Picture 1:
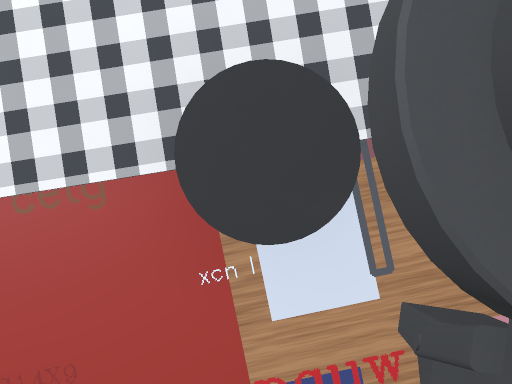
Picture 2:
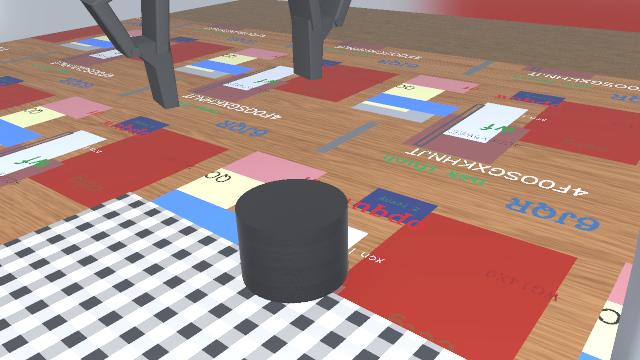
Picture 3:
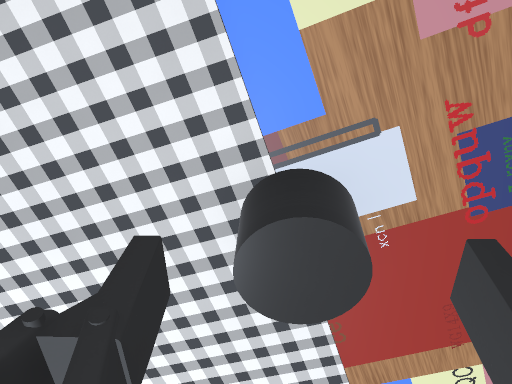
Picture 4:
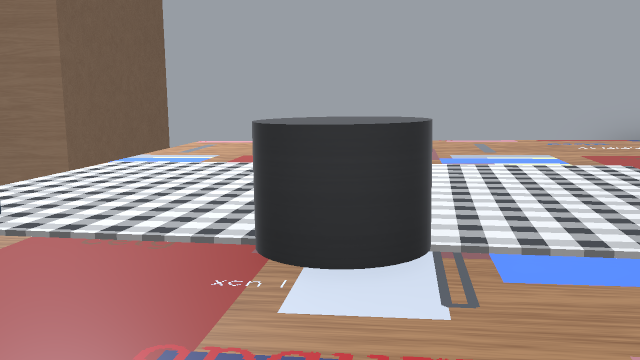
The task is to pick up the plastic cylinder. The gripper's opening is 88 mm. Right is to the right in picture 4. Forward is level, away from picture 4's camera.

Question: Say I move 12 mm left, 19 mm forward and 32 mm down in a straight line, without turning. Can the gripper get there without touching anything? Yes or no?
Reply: Yes
